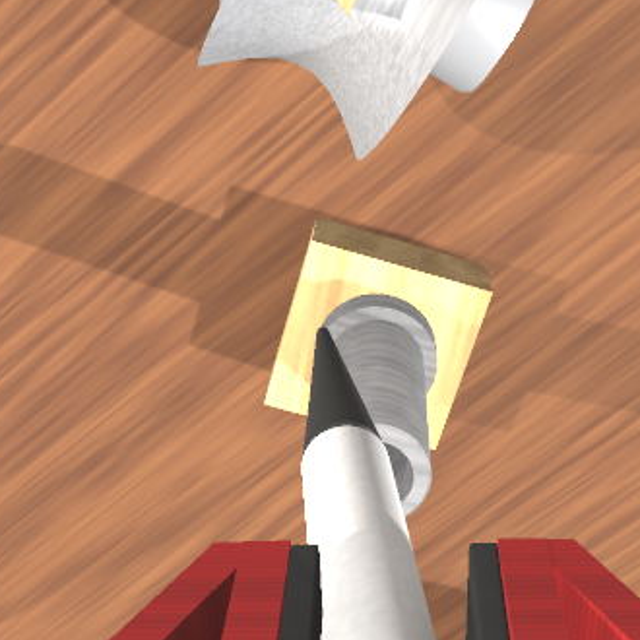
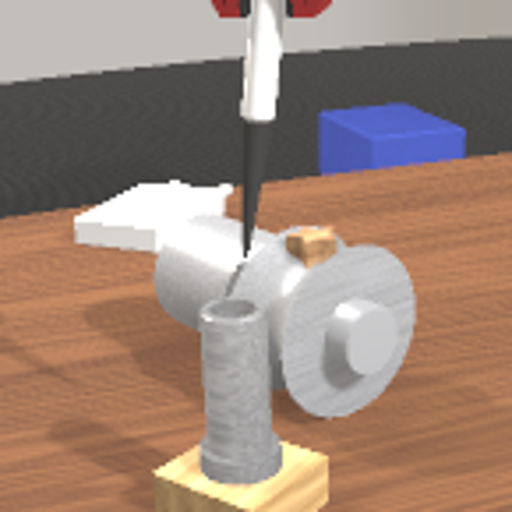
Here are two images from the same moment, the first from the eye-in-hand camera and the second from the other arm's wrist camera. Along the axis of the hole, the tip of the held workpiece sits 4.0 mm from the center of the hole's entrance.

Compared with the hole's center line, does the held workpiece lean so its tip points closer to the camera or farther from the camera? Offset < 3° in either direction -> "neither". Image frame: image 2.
neither
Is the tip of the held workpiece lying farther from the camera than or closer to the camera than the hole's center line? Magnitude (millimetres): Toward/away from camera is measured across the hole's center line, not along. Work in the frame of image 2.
20.7 mm farther
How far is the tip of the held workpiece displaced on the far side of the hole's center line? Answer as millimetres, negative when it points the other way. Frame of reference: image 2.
20.7
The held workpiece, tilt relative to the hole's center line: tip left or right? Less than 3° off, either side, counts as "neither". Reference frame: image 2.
left
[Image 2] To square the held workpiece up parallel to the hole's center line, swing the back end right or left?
left
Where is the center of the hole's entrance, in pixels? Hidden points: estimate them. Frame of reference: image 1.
(372, 477)
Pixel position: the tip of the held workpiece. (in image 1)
(322, 332)
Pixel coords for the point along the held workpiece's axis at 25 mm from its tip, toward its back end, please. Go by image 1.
(339, 430)
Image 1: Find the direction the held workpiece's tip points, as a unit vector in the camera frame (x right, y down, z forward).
[-0.11, -0.32, 0.94]
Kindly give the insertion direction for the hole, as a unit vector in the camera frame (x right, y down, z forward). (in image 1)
[0.00, -0.38, 0.92]
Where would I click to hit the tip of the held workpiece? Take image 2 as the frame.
(245, 256)
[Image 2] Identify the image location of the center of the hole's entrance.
(232, 308)
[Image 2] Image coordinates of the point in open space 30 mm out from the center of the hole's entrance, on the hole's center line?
(225, 166)
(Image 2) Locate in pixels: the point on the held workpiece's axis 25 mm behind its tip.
(255, 146)
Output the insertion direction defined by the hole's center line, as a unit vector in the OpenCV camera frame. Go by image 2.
[0.05, 0.93, 0.36]
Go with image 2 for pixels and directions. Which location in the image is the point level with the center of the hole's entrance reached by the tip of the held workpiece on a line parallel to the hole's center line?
(246, 273)
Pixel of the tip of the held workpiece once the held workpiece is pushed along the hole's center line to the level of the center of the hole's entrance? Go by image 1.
(324, 318)
